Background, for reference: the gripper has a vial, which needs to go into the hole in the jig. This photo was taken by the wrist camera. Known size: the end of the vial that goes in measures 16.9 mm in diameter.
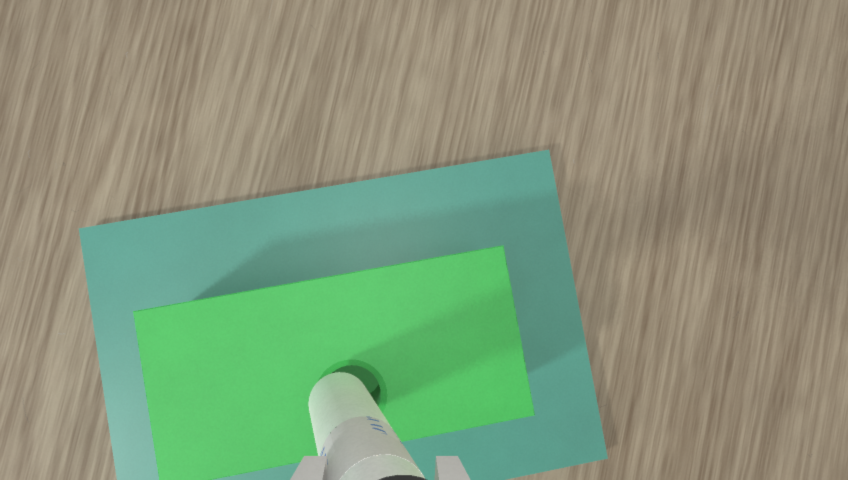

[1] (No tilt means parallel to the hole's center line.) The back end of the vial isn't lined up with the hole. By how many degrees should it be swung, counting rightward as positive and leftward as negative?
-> -10.0°
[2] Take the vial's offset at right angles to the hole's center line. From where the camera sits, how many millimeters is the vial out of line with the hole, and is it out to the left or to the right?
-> 3.1 mm, to the left
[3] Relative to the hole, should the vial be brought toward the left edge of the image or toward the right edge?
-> It should be brought toward the right edge.
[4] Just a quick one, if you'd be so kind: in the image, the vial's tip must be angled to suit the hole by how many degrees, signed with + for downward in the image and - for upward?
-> +2.1°
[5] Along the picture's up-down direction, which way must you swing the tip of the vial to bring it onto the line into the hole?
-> Downward
